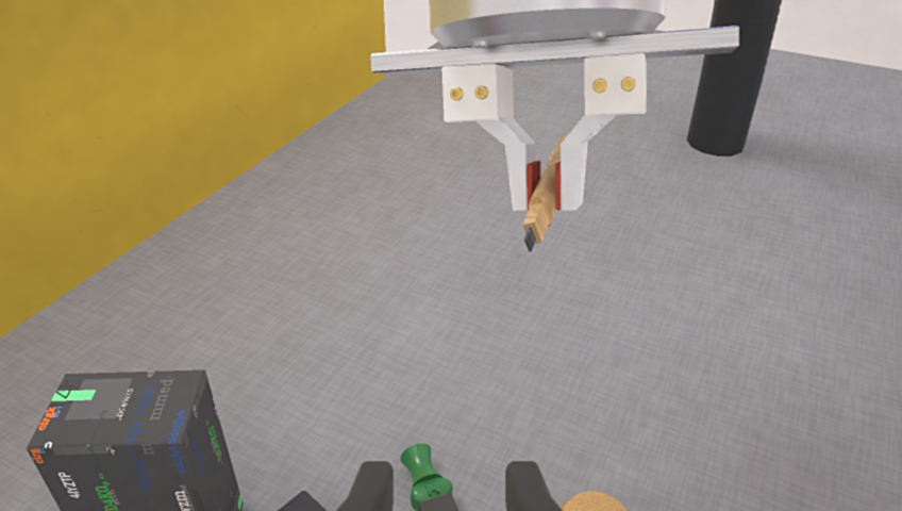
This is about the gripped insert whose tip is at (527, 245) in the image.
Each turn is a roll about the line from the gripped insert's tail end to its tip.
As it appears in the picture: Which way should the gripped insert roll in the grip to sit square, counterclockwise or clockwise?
Clockwise
